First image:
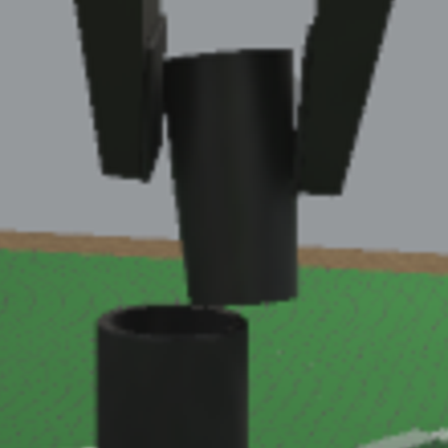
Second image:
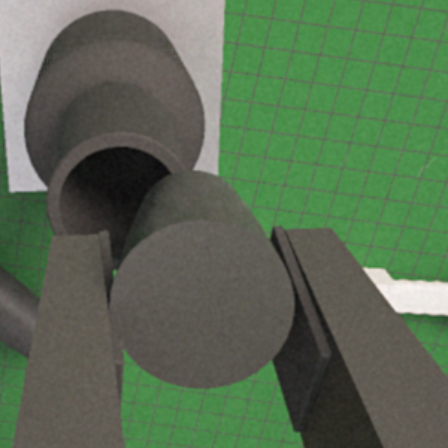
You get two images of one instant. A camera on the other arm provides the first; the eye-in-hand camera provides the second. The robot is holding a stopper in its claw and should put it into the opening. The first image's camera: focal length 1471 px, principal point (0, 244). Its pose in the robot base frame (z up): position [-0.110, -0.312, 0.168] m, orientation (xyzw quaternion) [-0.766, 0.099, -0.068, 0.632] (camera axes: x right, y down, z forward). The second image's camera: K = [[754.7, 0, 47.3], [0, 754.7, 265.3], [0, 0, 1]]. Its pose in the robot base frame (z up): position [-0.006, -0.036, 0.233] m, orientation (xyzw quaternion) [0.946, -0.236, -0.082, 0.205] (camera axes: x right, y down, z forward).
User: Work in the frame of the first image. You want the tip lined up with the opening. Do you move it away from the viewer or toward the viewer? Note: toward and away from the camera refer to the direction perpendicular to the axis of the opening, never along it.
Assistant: away

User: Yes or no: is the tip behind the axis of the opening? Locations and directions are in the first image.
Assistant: no

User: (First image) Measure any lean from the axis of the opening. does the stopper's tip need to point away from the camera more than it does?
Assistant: yes

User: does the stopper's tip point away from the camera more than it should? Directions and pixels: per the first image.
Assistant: no

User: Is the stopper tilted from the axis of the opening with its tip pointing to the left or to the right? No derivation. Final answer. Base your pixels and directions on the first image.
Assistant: right

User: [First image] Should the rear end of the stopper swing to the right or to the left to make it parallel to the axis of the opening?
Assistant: right

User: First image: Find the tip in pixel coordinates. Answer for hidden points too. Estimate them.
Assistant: (243, 300)

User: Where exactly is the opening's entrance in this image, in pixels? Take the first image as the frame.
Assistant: (171, 320)

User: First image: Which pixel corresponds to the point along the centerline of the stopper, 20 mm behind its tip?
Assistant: (234, 181)

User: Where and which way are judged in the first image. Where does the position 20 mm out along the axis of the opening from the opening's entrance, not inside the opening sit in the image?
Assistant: (171, 205)

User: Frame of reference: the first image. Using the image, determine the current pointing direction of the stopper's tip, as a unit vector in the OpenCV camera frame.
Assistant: [0.08, 1.00, 0.05]

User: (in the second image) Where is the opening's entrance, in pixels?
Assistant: (119, 204)

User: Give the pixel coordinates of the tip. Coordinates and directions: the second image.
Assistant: (191, 221)

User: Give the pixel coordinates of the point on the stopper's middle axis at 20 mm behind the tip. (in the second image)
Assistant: (194, 256)

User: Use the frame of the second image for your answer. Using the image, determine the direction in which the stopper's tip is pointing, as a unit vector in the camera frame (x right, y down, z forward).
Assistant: [0.15, -0.31, 0.94]

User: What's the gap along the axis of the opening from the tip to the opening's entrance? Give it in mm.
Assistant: 4 mm

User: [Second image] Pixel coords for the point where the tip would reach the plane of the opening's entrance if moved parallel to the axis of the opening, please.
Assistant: (188, 212)

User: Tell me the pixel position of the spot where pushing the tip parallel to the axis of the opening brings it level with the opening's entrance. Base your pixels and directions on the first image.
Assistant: (243, 325)

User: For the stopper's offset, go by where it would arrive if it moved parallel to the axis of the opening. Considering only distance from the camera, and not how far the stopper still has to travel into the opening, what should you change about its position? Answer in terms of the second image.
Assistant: Move it closer to the camera

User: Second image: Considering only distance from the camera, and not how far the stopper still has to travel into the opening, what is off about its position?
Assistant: It is too far from the camera
